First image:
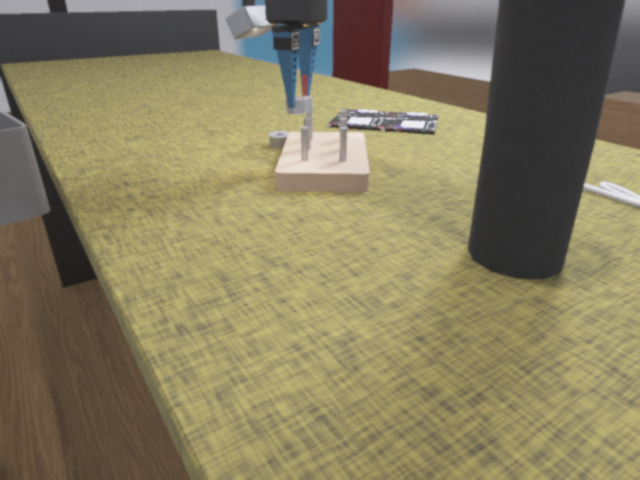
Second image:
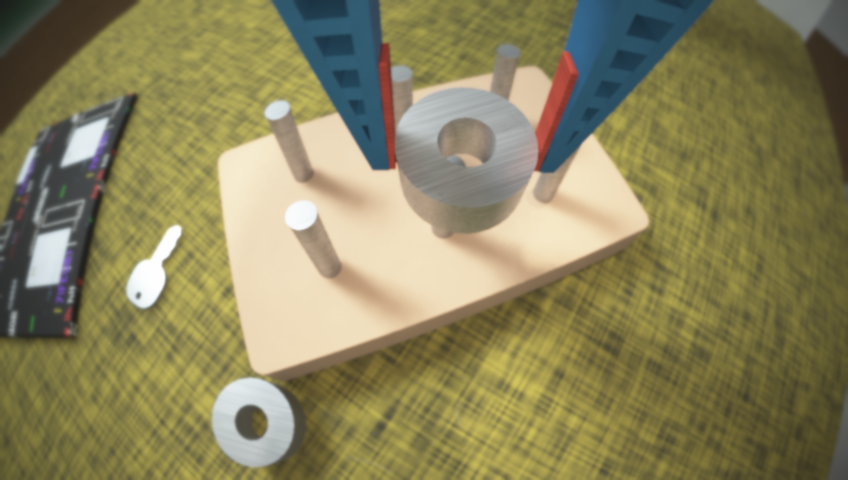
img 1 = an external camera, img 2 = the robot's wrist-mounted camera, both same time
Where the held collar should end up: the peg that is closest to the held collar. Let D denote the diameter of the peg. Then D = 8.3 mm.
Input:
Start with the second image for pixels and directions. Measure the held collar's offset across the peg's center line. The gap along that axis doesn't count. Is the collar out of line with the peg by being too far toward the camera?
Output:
Yes
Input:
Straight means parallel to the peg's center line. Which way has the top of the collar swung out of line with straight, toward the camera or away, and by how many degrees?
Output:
Toward the camera, 7°
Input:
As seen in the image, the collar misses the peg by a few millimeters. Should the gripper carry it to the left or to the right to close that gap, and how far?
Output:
To the left, 3.4 mm
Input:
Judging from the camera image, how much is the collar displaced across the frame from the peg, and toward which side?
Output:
3.4 mm toward the right
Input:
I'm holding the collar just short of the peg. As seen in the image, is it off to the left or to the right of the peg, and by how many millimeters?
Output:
To the right, 3.4 mm
